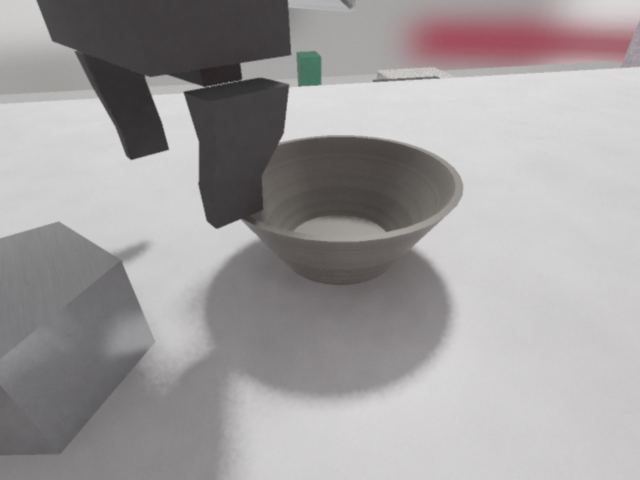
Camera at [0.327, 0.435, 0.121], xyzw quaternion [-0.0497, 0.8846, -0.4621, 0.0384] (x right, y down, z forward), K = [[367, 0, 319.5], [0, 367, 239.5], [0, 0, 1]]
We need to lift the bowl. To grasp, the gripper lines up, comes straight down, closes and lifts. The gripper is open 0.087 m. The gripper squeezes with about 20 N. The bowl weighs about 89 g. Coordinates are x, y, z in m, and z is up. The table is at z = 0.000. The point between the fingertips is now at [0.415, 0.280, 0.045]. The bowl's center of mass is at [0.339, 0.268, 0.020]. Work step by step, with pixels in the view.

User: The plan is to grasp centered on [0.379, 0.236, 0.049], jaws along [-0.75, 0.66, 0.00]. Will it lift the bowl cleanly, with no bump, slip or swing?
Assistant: Open fingertips: [234, 123] and [326, 161]
Their height above the table: 0.049 m
Way in: clear.
Between the pads: nothing. They close 0.005 m short of it.
Answer: No
